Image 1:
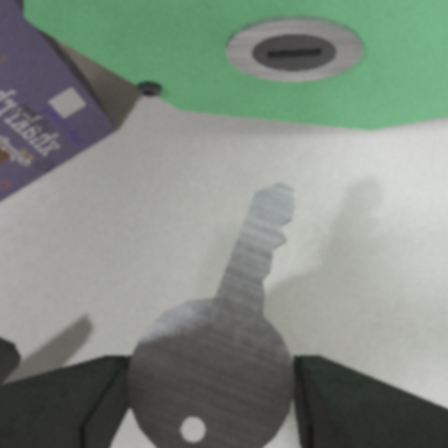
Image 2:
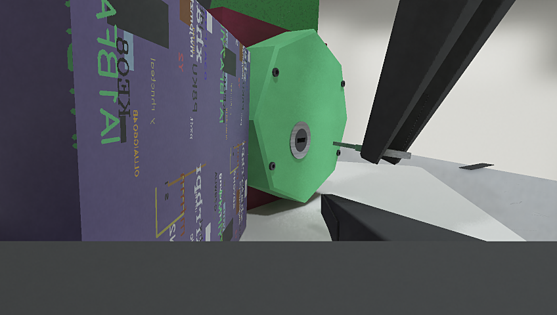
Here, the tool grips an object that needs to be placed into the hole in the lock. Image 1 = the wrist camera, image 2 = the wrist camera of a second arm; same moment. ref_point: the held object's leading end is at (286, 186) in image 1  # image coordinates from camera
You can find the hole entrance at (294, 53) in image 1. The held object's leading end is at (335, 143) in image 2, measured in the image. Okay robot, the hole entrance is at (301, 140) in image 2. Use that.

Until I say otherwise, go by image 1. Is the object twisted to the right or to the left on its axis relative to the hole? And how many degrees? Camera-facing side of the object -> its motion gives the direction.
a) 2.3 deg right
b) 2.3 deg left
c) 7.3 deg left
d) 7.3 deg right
d

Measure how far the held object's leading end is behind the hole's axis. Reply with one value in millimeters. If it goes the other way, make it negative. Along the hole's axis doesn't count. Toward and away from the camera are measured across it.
0

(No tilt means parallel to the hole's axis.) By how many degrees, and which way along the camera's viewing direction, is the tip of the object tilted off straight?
2.3° toward the camera

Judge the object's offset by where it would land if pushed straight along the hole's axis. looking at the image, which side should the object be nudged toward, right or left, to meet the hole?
right

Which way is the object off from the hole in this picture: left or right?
left

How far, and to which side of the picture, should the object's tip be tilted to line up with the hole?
20.5° to the left

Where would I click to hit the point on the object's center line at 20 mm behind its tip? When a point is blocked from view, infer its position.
(244, 295)

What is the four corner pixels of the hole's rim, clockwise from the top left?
(265, 51), (321, 48), (322, 55), (267, 58)

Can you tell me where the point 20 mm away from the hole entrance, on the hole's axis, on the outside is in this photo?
(294, 161)

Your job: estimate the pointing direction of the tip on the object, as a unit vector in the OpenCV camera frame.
[0.35, -0.92, 0.14]

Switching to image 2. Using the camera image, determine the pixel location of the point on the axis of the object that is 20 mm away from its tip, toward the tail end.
(360, 147)

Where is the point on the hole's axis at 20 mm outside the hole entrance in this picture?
(329, 143)

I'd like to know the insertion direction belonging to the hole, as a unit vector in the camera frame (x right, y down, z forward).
[-0.81, -0.12, 0.57]

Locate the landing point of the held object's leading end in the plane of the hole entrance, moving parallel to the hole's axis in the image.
(300, 139)

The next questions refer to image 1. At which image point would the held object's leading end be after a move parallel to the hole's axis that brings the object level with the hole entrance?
(286, 52)

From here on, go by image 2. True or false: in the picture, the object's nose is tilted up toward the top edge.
True

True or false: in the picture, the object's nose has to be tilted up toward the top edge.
False

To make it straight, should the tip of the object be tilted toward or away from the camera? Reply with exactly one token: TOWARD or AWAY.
TOWARD

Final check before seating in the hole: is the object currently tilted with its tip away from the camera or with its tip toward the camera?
It is tilted with its tip 20.4° away from the camera.
